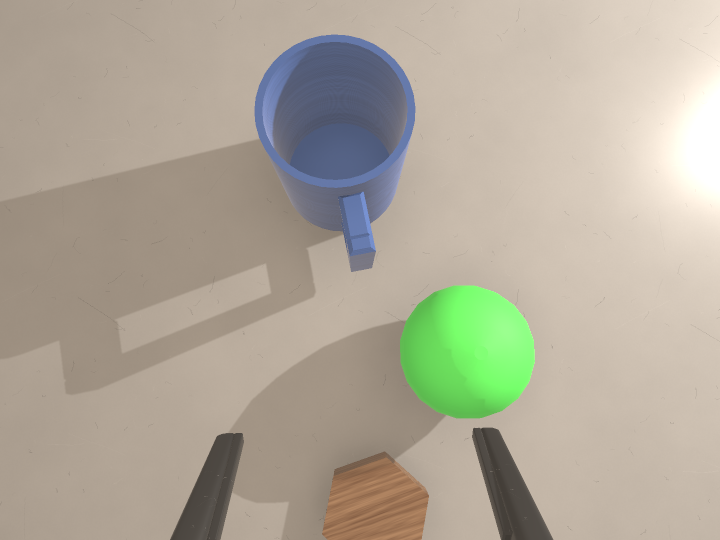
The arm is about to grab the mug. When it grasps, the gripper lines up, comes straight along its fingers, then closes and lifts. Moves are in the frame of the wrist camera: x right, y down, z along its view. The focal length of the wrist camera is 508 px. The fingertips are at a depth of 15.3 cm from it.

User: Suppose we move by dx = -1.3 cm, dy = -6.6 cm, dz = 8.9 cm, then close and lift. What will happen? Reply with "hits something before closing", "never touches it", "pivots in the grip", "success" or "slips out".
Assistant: success

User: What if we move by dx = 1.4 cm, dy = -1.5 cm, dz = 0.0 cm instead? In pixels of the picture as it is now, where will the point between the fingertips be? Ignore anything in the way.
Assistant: (404, 385)

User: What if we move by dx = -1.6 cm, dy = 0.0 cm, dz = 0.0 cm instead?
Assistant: (304, 434)
